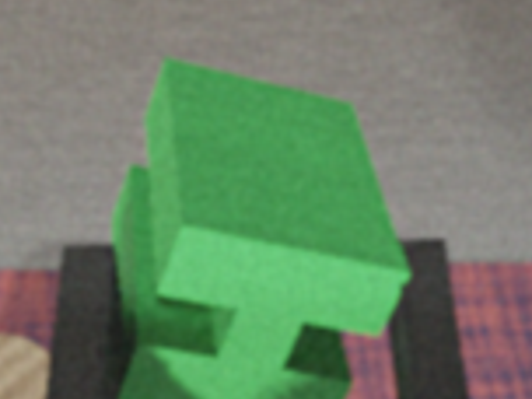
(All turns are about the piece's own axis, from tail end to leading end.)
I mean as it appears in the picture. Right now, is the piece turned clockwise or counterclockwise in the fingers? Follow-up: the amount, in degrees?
Clockwise, 19 degrees
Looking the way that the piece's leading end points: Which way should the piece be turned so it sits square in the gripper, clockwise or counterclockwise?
Counterclockwise
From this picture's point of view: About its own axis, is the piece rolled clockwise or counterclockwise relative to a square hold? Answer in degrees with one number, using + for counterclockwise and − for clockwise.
-19
